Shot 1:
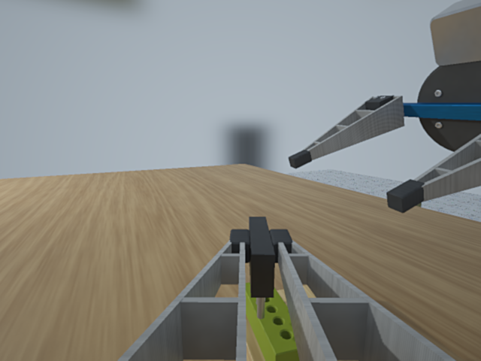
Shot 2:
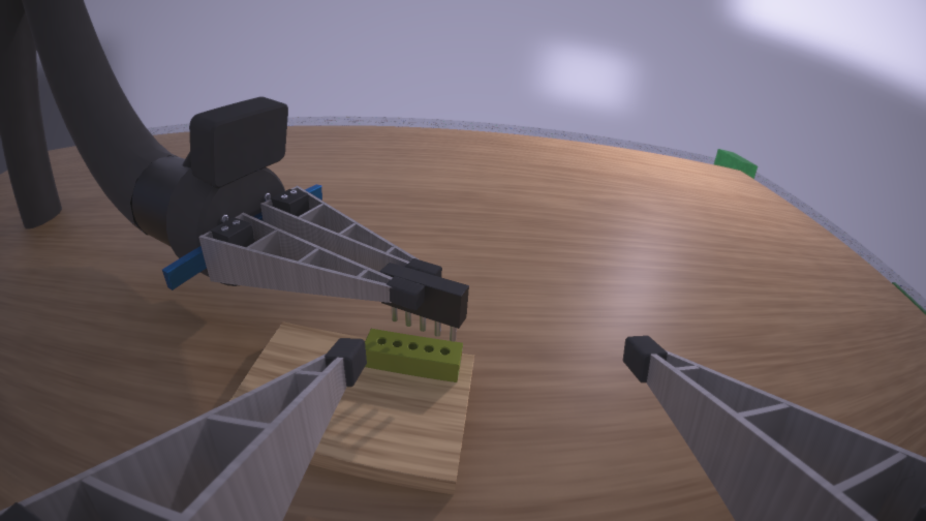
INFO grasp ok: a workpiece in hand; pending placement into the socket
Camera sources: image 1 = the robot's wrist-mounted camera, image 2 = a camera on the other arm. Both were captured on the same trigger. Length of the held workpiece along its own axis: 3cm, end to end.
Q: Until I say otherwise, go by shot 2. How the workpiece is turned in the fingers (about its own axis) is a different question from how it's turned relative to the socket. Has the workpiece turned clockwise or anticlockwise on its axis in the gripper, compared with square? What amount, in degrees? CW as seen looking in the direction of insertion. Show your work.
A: Across its lower end, its midline runs from (392, 318) to (455, 340)
Square in the fingers, that would run from (392, 318) to (455, 340)
So it's rolled about 0°
Answer: 0°
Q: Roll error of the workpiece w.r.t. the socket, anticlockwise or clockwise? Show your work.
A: Across its lower end, its midline runs from (392, 318) to (455, 340)
Matched to the socket, that would run from (388, 324) to (458, 334)
So it's rolled about 16° clockwise
Answer: Clockwise
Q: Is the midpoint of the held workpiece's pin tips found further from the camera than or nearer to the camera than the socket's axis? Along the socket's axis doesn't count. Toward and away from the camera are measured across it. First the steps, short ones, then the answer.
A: Shot 2: lower end at (422, 329), socket at (412, 345)
Shot 1: lower end at (258, 292), socket at (271, 308)
Let g be the gap along the axis, d the offset away from shot 2's camera, and s the offset to the right in shot 2
s ≈ 4.9 mm
In shot 2 it looks 8.2 mm out along the axis: 0.72 g + 0.69 d - 0.01 s = 8.2
In shot 1 it looks 6.7 mm out along the axis: 0.8 g - 0.33 d + 0.5 s = 6.7
Solving: g = 7.2 mm, d = 4.5 mm
Answer: Further
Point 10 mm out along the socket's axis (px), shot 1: (272, 289)
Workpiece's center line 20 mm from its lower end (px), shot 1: (259, 253)
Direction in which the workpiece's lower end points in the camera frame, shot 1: [0.00, 0.98, 0.21]
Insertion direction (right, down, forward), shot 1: [0.00, 0.98, 0.18]
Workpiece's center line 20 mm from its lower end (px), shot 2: (422, 296)
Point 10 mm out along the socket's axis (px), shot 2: (412, 330)
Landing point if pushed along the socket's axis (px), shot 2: (422, 340)
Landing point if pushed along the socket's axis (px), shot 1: (258, 305)
